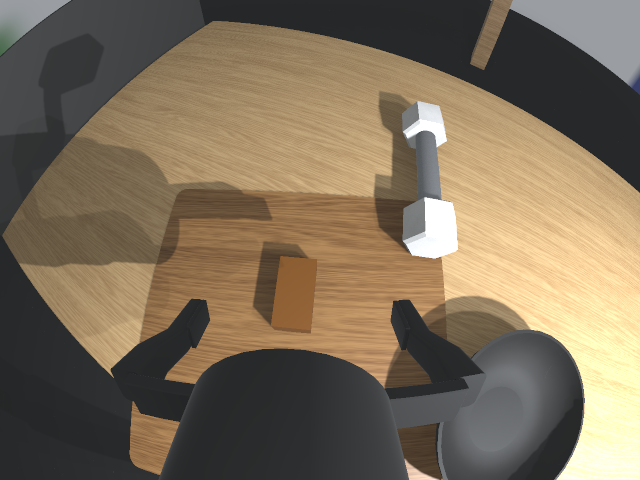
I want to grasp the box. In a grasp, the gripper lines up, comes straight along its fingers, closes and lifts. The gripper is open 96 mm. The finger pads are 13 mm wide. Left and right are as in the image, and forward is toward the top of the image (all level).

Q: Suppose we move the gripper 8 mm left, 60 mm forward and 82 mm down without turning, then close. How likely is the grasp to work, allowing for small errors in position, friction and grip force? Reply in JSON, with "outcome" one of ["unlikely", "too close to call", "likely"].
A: {"outcome": "too close to call"}
